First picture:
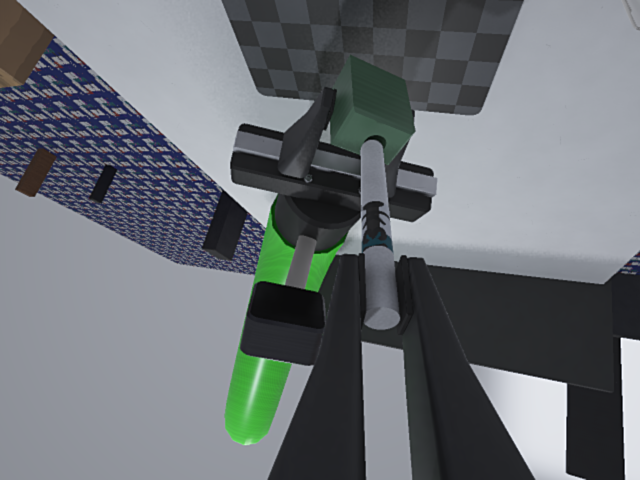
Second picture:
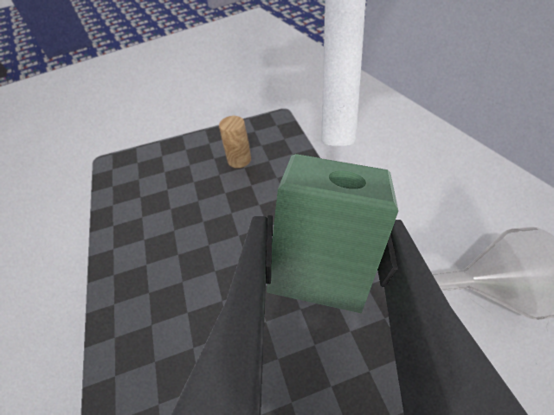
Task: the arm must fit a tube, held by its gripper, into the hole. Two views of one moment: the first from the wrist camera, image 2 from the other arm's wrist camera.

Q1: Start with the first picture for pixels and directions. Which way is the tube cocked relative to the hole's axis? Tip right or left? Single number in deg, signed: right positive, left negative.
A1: 1.2

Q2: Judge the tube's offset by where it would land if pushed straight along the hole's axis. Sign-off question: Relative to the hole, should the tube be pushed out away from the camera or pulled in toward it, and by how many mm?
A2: Out away from the camera, 5.2 mm

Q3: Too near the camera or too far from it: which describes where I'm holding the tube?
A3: Too near the camera.

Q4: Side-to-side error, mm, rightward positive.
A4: -1.5 mm

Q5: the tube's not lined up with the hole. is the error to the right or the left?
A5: to the left

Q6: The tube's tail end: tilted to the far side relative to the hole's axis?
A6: no

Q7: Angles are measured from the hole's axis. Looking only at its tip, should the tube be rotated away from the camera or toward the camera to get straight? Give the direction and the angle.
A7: Toward the camera, 13.5°
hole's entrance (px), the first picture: (374, 144)
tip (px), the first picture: (371, 149)
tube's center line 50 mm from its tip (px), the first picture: (375, 225)
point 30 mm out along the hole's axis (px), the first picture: (380, 195)
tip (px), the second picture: (338, 142)
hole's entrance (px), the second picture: (347, 179)
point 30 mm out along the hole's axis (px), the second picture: (376, 59)
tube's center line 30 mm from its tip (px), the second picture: (344, 13)
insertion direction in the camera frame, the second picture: [-0.09, 0.83, 0.55]
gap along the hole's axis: 8.6 mm
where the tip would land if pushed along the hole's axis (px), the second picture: (332, 171)
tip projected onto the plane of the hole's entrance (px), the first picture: (370, 135)

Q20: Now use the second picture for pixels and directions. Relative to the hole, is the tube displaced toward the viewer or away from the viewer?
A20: Away from the viewer

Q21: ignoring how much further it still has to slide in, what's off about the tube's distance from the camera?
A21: it's too far
